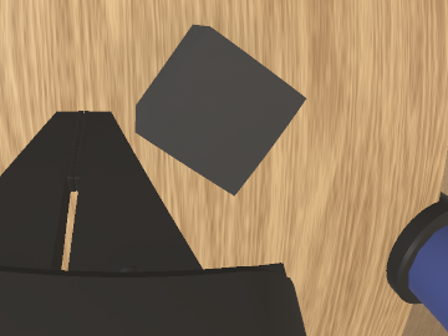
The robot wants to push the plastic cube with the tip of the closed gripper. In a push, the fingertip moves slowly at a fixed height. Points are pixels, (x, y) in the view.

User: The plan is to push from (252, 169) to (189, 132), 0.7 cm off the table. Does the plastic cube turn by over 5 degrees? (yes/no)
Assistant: yes
